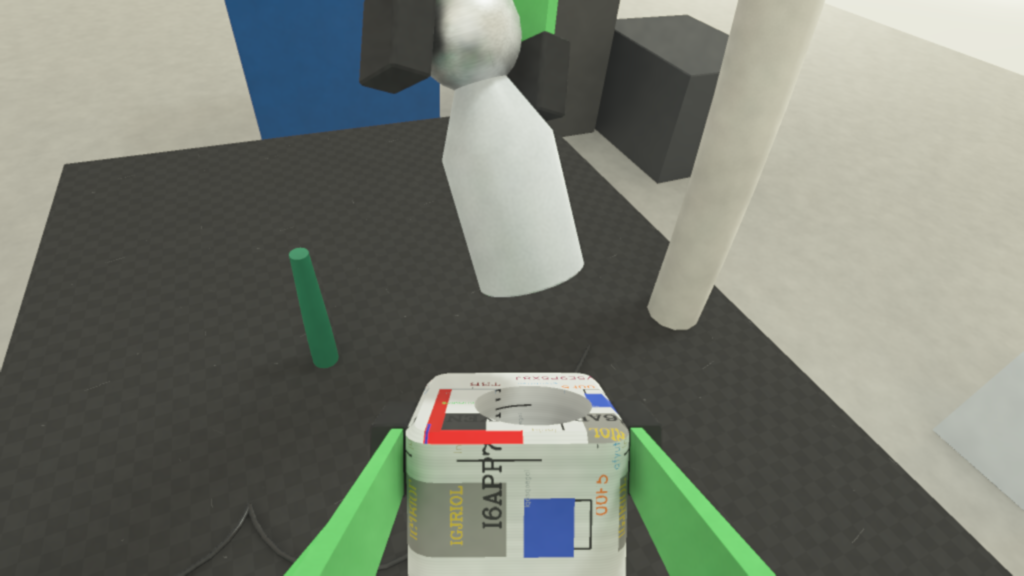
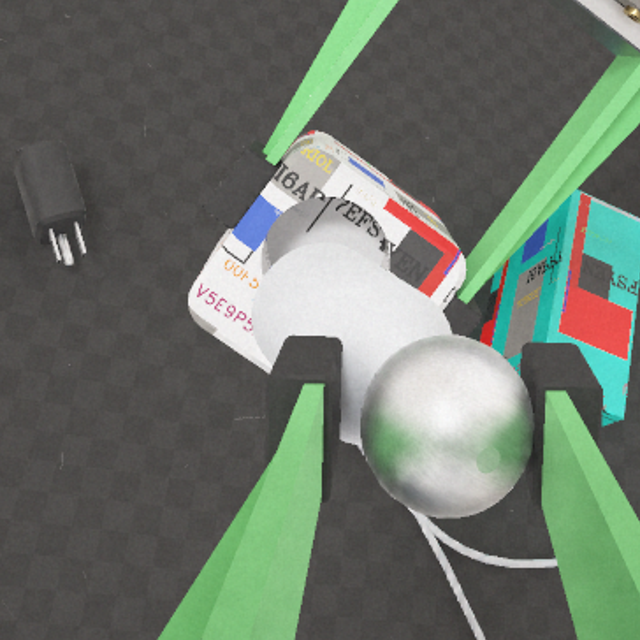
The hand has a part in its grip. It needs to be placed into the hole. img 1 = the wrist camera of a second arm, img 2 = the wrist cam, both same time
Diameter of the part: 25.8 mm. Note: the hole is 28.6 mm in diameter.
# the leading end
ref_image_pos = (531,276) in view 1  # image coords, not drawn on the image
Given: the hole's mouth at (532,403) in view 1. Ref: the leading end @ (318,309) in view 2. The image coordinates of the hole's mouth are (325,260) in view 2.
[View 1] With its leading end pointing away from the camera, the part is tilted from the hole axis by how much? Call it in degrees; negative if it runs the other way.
12

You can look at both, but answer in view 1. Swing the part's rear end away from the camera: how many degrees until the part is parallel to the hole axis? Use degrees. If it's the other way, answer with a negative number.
12

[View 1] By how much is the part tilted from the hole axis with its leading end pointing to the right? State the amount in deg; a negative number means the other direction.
15

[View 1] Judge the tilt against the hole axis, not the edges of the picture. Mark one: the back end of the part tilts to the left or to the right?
left

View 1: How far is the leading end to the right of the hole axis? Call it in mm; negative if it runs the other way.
-0.5

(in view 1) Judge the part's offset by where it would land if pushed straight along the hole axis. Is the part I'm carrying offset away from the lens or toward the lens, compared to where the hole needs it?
It's offset away from the lens.

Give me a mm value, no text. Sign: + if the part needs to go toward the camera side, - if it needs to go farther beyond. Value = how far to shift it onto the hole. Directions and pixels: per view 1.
2.6
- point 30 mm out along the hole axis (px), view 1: (533,281)
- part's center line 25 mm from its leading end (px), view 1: (505,176)
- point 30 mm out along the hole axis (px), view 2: (324,295)
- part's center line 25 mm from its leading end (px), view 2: (365,350)
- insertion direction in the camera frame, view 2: [-0.09, -0.08, 0.99]
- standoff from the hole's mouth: 30.9 mm
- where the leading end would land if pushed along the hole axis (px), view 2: (320,270)
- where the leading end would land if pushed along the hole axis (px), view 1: (531,400)

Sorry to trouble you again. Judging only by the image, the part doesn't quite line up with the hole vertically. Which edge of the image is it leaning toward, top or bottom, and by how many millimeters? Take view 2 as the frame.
Bottom, 2.3 mm

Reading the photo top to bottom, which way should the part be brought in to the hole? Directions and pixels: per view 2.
Toward the top
